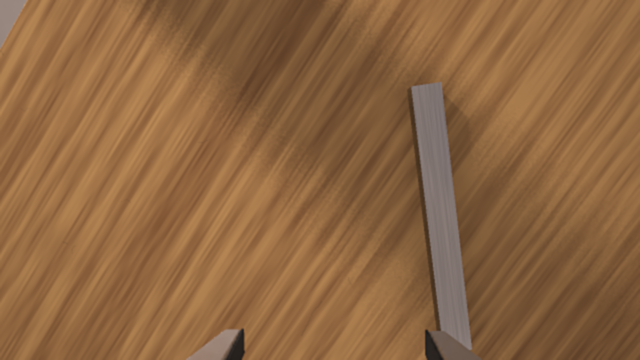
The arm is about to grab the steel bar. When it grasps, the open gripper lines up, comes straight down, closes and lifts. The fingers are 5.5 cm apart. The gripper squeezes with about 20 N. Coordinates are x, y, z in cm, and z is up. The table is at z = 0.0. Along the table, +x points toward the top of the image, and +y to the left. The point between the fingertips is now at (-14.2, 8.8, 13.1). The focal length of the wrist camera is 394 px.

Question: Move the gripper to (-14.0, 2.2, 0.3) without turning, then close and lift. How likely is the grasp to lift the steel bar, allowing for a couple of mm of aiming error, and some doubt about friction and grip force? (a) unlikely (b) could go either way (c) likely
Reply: c

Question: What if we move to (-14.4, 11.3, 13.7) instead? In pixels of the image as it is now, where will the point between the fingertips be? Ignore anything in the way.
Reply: (248, 356)

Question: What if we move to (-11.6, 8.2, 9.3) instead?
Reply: (351, 230)

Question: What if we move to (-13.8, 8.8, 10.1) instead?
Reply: (333, 292)

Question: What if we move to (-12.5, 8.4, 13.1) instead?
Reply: (349, 288)
